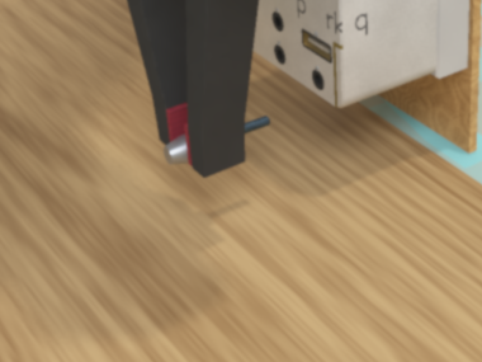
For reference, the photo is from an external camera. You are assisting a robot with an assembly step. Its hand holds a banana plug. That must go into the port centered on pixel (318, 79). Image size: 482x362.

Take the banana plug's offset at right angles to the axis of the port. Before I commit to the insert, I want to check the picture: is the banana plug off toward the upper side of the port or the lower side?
It's off toward the lower side in the picture.
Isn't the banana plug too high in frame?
No
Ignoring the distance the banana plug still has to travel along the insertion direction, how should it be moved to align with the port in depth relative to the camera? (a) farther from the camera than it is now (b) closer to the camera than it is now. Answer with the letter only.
b
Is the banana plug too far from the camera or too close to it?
Too far from the camera, by 5 mm.
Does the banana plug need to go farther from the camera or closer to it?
Closer to the camera, by 5 mm.
